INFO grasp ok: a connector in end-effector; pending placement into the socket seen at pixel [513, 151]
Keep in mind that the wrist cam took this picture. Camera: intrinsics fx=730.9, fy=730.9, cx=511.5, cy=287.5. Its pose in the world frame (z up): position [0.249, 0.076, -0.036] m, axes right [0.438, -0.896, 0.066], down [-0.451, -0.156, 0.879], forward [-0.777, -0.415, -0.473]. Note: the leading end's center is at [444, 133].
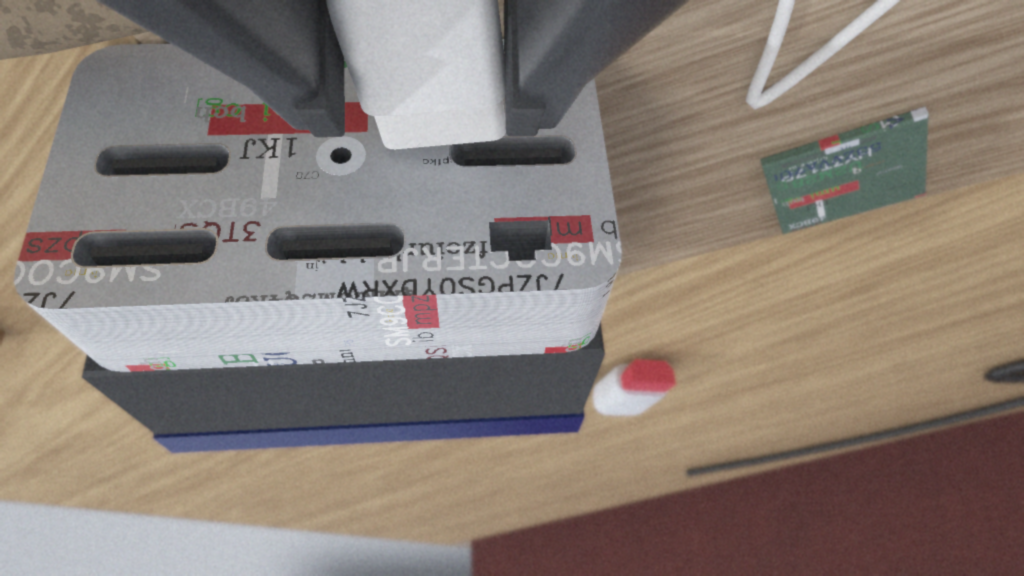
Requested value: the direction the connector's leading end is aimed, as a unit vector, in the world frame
[-0.86, -0.51, 0.07]
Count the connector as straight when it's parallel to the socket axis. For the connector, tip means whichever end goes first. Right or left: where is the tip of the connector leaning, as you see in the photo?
right
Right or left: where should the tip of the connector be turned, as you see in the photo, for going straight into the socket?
left
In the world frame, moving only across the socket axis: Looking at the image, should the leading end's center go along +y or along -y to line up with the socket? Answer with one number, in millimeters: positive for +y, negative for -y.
-12.8
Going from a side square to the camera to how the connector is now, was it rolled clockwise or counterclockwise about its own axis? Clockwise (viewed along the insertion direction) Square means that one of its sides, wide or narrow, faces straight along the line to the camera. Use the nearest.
Clockwise
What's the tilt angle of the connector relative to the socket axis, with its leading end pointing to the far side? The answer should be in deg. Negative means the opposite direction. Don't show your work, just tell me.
-4
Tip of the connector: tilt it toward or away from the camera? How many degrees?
Away, 4°
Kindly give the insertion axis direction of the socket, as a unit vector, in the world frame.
[-0.92, -0.40, 0.00]
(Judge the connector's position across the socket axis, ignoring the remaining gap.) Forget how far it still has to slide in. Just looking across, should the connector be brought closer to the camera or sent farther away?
closer
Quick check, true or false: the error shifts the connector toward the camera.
False
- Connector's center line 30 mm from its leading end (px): [416, 8]
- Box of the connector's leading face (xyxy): [383, 116, 506, 150]
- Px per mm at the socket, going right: 4.8
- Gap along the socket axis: 2.8 mm
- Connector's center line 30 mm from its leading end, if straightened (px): [437, 15]
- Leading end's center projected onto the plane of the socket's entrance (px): [445, 142]
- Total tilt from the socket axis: 8 degrees
